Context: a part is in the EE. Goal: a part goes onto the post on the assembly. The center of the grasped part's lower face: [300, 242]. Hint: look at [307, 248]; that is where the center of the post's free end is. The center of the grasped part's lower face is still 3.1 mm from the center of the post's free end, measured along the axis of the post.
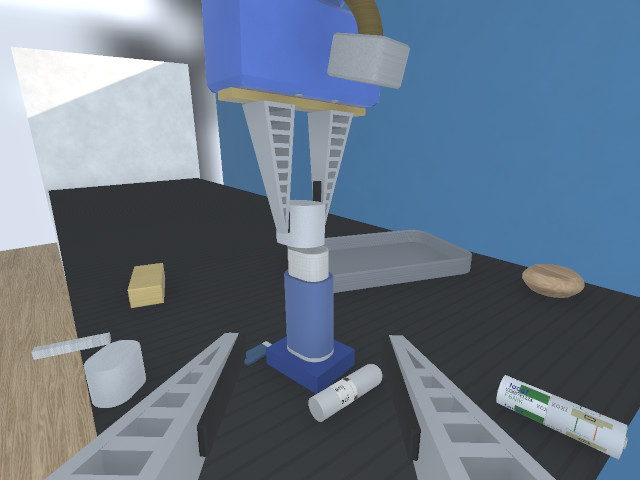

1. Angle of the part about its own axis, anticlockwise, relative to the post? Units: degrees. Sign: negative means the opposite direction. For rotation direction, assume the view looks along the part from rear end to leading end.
-6
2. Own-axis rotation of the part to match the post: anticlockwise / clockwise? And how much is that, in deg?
Anticlockwise, 6°
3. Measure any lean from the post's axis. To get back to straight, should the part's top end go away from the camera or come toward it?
Toward
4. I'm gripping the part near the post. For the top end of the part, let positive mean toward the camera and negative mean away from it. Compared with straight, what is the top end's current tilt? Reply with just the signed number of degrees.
-4
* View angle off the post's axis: 72°
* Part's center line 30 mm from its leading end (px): [300, 204]
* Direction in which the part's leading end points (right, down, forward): [-0.01, 0.98, 0.22]
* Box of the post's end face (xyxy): [287, 242, 328, 254]
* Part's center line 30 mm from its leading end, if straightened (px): [299, 205]
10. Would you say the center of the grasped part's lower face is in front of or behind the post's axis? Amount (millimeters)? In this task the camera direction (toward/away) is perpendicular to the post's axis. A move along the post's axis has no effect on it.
Can't tell exactly from this view: probably between 0 mm and 11 mm behind. I'd look again from closer, or from another side.
